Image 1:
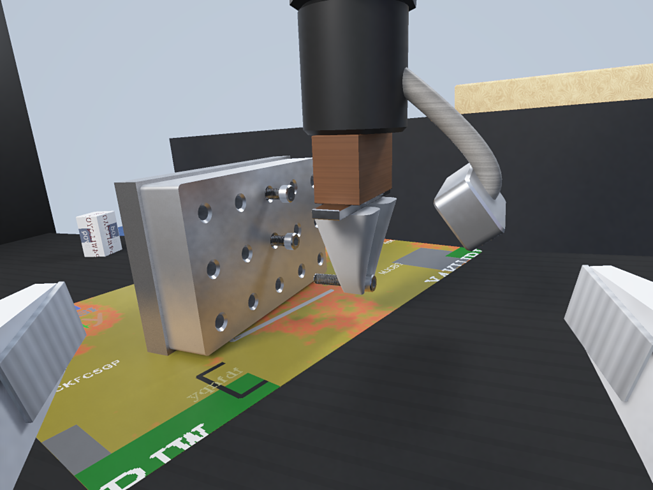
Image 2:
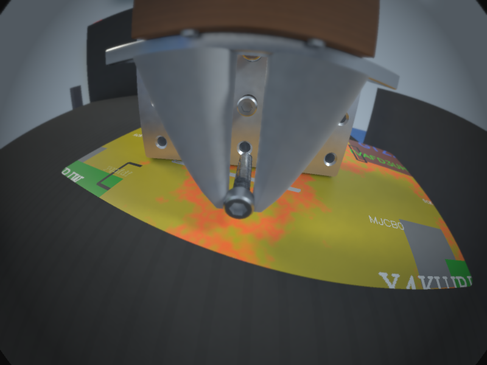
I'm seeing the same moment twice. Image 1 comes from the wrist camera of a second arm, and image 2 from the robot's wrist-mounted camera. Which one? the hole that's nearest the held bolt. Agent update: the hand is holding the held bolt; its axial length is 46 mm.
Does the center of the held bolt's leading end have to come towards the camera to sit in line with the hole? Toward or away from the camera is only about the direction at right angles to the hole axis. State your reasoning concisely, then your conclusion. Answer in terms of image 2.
Image 2: tip at [246, 158], hole at [244, 148]
Image 1: tip at [315, 278], hole at [279, 284]
Let g be the gap along the axis, d the offset away from image 2's camera, and s the offset to the right in image 2
s ≈ 2.1 mm
In image 2 it looks 5.8 mm out along the axis: 0.39 g + 0.92 d - 0.02 s = 5.8
In image 1 it looks 26.0 mm out along the axis: 0.85 g + 0.16 d + 0.5 s = 26.0
Solving: g = 30.6 mm, d = -6.6 mm
Answer: No

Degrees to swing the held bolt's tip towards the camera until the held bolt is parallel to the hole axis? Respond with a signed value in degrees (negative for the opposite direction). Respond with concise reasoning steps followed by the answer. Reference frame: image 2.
Tip at [246, 158]
30 mm back along its center line: [241, 186]
If it were straight, that would be at [241, 186]
The difference has a component of 0.0 px away from the camera
At about 1.78 px/mm, that's 0.0 / 1.78 = 0.0 mm
Its tail end leans asin(0.0 / 30) = 0° that way
Answer: 0

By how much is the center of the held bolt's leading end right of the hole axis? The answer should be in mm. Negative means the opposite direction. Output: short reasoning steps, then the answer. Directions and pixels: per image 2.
Tip at [246, 158], hole at [244, 148]
Gap along the axis ≈ 30.6 mm
Pushed straight in, it lands at [248, 140]
Its miss has a component of 2.8 px right
Scale that way ≈ 1.33 px/mm
Offset = 2.8 / 1.33 = 2.1 mm
Answer: 2.1
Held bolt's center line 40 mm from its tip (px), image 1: [366, 282]
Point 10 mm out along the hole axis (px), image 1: [290, 285]
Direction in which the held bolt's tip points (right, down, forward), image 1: [-0.90, -0.04, 0.43]
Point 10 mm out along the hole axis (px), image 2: [243, 153]
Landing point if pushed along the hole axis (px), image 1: [280, 275]
